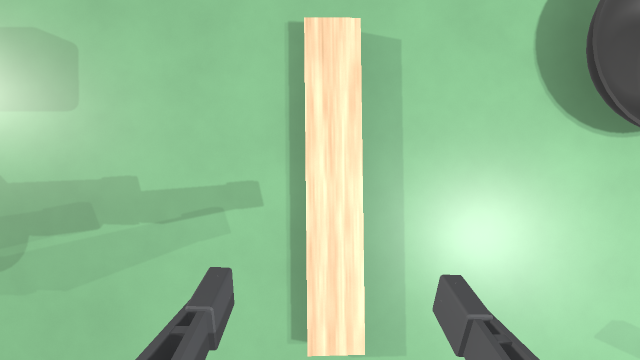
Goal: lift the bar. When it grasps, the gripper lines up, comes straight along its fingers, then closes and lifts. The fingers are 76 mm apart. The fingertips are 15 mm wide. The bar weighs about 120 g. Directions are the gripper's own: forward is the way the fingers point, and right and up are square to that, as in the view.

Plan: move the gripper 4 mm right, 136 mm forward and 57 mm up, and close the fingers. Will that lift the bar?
Yes

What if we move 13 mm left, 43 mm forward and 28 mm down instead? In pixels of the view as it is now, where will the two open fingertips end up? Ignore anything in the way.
(236, 272) and (371, 276)

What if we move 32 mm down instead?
(238, 349) and (421, 354)

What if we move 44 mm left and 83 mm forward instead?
(203, 196) and (317, 200)

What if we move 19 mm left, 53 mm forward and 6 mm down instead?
(227, 227) and (361, 232)
